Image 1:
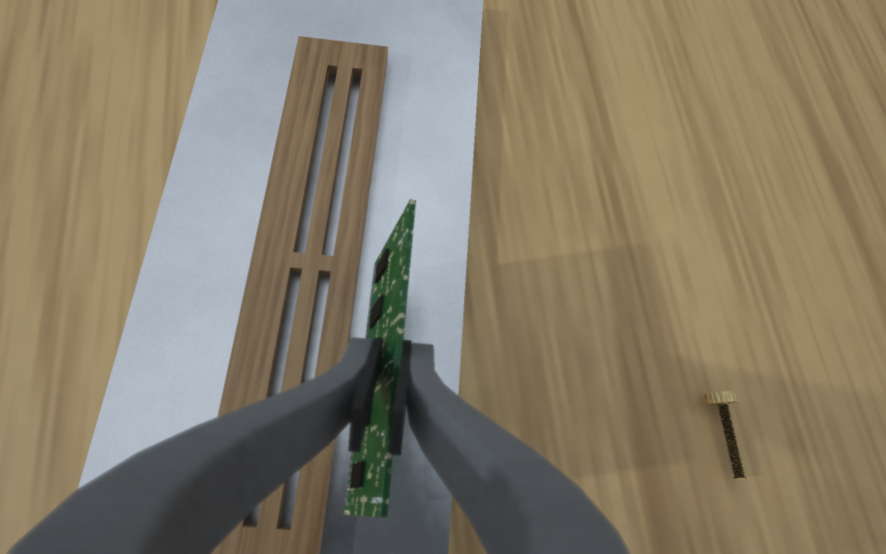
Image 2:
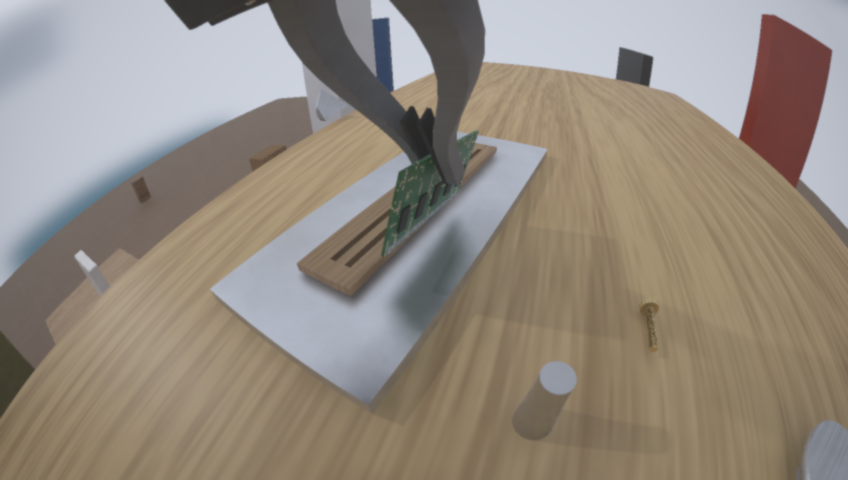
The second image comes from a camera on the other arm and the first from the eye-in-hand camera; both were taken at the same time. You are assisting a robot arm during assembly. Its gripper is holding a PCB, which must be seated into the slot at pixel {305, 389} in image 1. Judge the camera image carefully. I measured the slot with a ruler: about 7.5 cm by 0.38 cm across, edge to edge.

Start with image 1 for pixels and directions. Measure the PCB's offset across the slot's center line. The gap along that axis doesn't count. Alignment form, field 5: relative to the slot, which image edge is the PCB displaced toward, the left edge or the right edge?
Right edge

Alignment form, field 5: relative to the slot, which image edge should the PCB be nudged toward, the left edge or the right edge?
Left edge

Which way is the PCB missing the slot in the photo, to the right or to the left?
It's missing it to the right.

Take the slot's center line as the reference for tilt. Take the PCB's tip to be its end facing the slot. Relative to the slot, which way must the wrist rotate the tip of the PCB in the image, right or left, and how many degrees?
Right, 15.2 degrees

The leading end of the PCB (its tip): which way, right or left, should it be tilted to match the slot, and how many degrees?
Right, 15.2°

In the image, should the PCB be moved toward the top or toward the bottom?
Bottom

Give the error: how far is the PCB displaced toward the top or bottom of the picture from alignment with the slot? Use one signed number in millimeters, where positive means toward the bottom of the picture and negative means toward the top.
-3.0 mm

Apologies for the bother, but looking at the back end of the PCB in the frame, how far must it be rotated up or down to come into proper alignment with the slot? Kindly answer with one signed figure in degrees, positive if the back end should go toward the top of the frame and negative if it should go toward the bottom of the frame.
-3.8°
